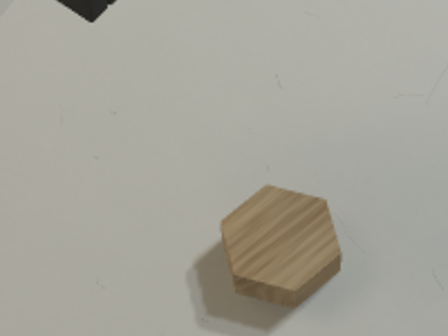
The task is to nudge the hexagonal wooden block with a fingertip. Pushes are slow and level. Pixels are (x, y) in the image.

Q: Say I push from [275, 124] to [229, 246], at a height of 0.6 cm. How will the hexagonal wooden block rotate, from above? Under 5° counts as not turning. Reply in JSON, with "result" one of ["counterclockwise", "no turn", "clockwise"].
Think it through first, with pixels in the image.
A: In the image, it goes mostly down.
The center of mass is at [280, 246].
The push's line passes left of the center of mass.
Pushing down, left of the center of mass, turns it counterclockwise.
Answer: {"result": "counterclockwise"}
